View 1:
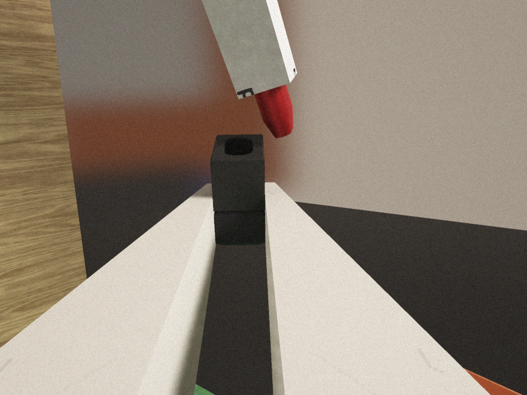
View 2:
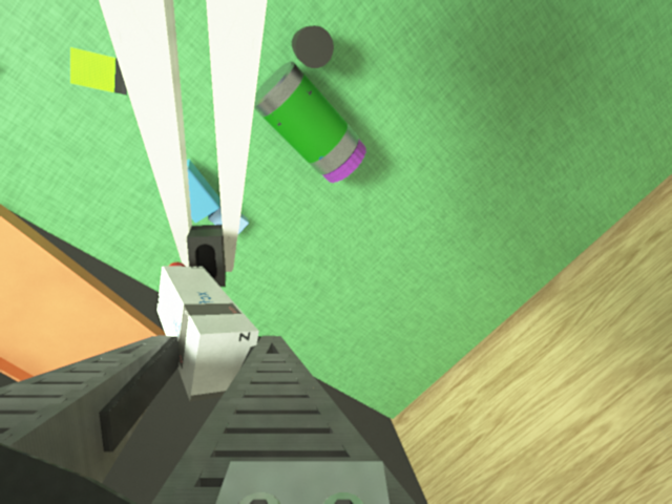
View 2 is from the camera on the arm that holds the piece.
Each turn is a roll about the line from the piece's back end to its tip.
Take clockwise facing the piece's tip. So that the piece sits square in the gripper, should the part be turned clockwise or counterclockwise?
Clockwise
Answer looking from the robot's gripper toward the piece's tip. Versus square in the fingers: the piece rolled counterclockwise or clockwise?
Clockwise
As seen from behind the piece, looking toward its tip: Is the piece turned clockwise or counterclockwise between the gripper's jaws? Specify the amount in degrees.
Clockwise, 14 degrees
